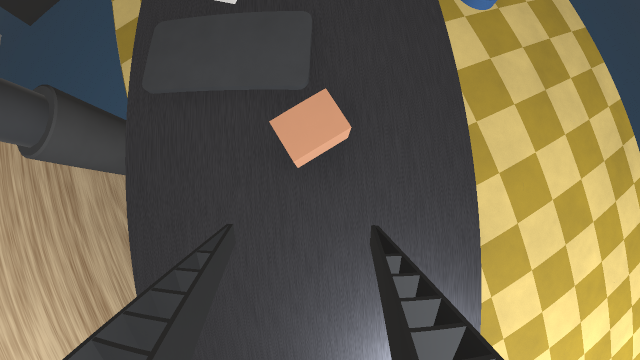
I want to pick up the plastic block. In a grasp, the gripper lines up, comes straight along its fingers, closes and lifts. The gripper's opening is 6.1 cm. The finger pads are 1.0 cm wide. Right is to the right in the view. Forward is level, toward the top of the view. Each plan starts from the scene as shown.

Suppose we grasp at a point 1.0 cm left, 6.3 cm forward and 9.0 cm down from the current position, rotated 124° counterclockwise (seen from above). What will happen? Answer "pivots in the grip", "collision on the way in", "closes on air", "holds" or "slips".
holds

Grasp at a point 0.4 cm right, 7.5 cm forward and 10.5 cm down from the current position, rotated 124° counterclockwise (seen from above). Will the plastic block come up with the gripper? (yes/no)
yes

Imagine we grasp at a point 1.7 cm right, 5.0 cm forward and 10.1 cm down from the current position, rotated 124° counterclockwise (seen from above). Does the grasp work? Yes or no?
No

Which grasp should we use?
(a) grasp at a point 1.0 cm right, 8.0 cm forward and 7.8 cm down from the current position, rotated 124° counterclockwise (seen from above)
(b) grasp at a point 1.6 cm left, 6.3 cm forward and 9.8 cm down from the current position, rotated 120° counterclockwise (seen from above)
(b)

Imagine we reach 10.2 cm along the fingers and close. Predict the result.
It slips out as the fingers close.

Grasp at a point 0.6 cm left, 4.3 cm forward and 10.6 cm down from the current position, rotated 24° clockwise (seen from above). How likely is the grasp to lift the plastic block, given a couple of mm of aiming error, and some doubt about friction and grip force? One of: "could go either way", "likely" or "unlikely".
unlikely

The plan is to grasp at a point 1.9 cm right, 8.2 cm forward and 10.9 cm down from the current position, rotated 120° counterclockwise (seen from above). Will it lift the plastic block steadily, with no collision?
Yes.

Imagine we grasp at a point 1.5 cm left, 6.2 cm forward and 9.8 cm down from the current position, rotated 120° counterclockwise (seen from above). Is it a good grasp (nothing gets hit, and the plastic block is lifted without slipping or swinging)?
Yes.

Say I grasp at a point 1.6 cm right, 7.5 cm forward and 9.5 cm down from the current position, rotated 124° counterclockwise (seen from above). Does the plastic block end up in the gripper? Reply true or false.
true
